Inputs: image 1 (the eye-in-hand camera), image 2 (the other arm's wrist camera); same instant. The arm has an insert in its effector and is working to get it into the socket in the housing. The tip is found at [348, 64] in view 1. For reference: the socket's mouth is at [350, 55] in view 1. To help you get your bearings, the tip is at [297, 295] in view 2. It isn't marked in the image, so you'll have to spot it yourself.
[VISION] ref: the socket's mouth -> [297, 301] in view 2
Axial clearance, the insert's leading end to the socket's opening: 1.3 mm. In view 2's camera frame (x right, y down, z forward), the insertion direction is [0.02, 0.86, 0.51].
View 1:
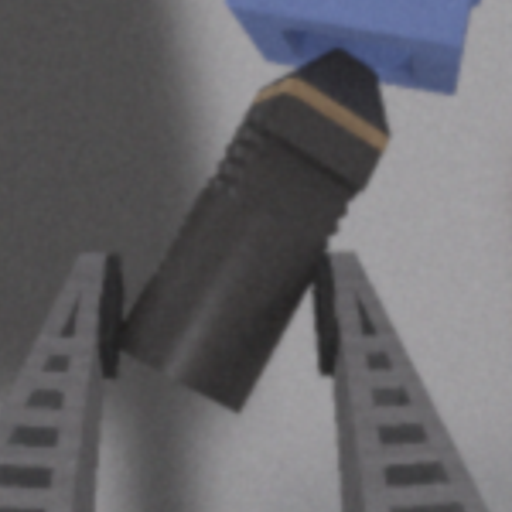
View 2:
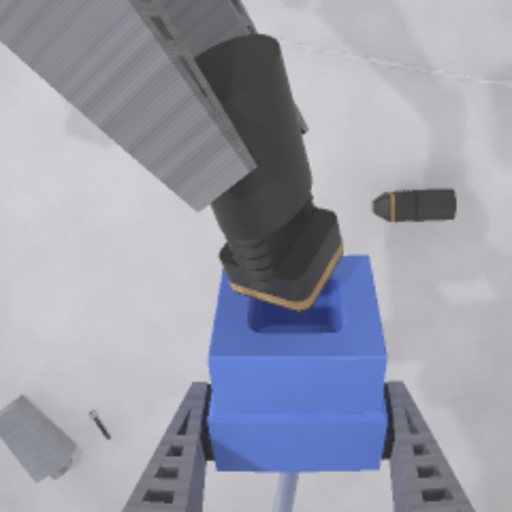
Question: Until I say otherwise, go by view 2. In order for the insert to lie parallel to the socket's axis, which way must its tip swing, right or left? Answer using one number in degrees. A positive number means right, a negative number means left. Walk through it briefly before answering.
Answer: Tip at [297, 295]
50 mm back along its center line: [227, 78]
If it were straight, that would be at [294, 43]
The difference has a component of 64.1 px left
At about 6.68 px/mm, that's 64.1 / 6.68 = 9.6 mm
Its tail end leans asin(9.6 / 50) = 11° that way, so its tip points right
Answer: -11
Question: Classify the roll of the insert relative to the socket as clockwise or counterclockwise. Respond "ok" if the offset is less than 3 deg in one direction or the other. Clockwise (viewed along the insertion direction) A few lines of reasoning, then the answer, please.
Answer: Across its tip, its midline runs from [281, 291] to [313, 300]
Matched to the socket, that would run from [278, 298] to [315, 293]
So it's rolled about 29° clockwise
Answer: clockwise
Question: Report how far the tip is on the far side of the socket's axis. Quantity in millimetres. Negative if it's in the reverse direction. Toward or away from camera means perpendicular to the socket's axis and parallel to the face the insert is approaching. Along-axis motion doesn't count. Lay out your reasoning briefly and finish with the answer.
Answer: View 2: tip at [297, 295], socket at [297, 301]
View 1: tip at [348, 64], socket at [350, 55]
Let g be the gap along the axis, d the offset away from view 2's camera, and s the offset to the right in view 2
s ≈ 0.0 mm
In view 2 it looks 1.1 mm out along the axis: 0.77 g + 0.63 d = 1.1
In view 1 it looks 0.1 mm across the axis (right is positive): 0.99 d + 0.14 s = 0.1
Solving: g = 1.3 mm, d = 0.1 mm
Answer: 0.1
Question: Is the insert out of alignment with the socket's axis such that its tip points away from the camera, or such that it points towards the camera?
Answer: away
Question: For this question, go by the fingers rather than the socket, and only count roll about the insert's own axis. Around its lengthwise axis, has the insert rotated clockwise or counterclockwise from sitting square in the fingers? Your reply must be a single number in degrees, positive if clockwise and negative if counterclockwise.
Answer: 20
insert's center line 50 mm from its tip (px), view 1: [181, 369]
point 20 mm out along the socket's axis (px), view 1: [320, 188]
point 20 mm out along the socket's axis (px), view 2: [296, 214]
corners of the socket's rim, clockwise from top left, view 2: [255, 275], [338, 274], [343, 329], [250, 330]
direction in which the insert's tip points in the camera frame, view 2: [0.21, 0.71, 0.67]
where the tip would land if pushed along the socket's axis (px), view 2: [297, 300]
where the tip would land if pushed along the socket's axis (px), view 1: [350, 55]
